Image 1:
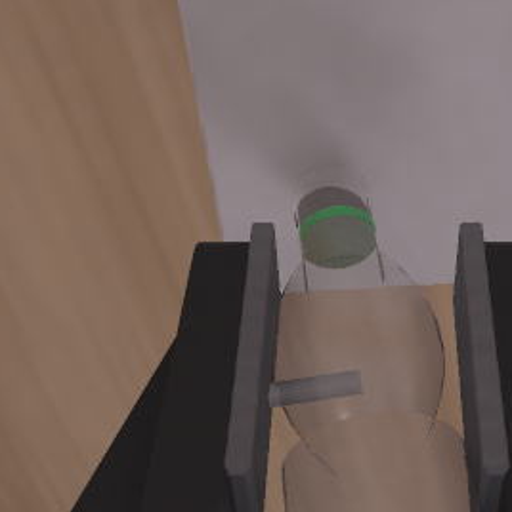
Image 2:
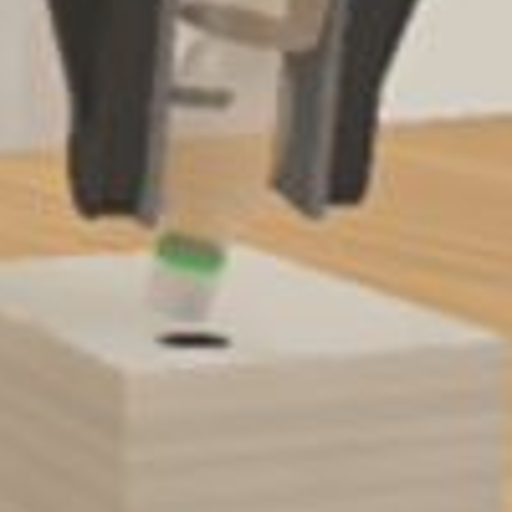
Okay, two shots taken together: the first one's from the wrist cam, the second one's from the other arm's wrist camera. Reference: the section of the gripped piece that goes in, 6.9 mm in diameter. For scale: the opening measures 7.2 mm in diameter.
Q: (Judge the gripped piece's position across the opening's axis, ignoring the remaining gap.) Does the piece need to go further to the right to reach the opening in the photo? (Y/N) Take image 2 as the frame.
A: Y

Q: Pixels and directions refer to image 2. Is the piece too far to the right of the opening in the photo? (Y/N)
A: N

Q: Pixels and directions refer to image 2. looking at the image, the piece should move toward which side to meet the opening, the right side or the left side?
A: the right side

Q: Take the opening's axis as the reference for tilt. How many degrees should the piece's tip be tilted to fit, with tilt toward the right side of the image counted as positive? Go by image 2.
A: 12°

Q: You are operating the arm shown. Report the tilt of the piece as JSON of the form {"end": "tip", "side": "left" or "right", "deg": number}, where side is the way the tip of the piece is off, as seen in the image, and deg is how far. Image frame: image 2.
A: {"end": "tip", "side": "left", "deg": 12}

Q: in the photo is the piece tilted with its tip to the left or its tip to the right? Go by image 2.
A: left

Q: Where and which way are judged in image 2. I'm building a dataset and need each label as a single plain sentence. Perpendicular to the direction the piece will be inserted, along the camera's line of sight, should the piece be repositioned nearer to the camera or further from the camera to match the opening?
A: It should be repositioned nearer to the camera.

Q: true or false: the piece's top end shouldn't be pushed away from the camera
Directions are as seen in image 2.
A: false

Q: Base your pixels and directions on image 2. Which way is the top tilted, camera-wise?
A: Toward the camera.

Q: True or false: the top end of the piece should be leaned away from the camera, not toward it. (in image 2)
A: True
